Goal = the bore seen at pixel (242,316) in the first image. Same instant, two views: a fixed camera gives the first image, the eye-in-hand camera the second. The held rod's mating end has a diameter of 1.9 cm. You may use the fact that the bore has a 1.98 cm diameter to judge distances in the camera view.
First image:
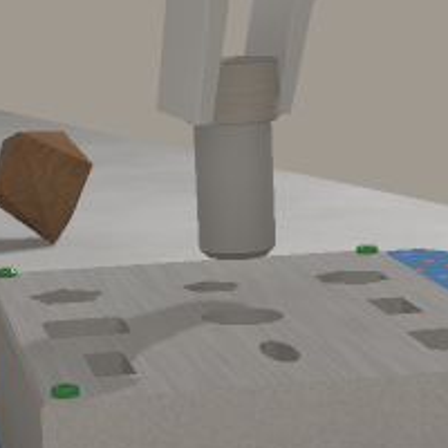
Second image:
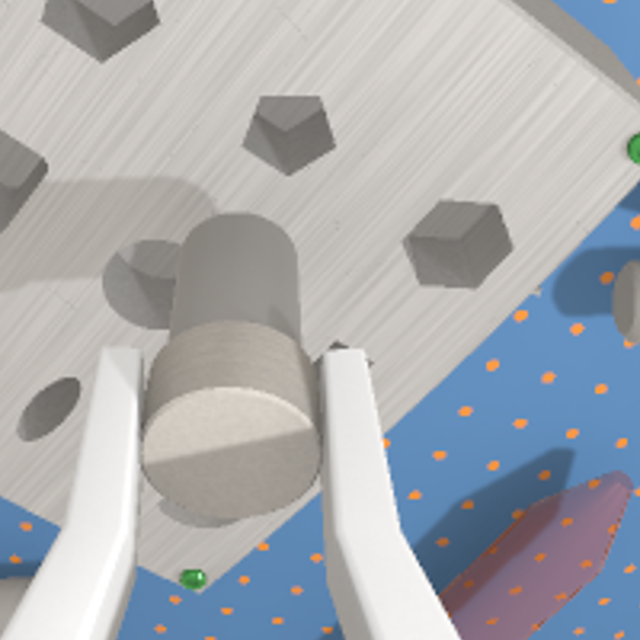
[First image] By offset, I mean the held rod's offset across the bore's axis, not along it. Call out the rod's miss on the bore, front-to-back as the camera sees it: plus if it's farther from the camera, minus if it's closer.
+20 mm
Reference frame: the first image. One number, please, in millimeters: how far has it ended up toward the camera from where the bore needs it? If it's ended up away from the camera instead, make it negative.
-20 mm
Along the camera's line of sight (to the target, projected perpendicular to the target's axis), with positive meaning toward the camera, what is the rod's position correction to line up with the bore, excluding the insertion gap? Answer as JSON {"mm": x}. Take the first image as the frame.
{"mm": 20}
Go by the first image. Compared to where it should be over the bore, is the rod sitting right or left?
left
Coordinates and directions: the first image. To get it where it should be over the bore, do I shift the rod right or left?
right
